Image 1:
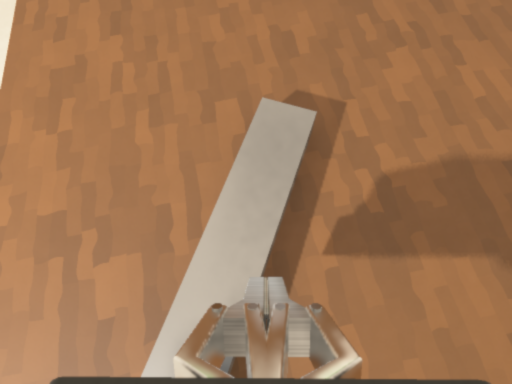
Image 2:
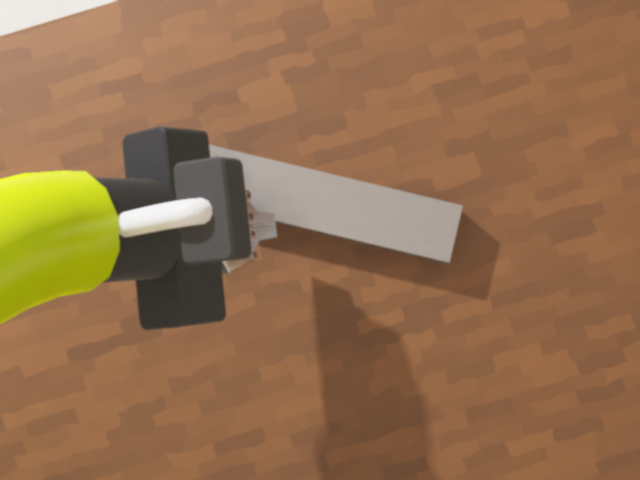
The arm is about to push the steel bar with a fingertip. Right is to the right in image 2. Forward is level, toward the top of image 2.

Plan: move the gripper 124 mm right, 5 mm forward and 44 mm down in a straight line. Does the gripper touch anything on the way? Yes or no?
Yes
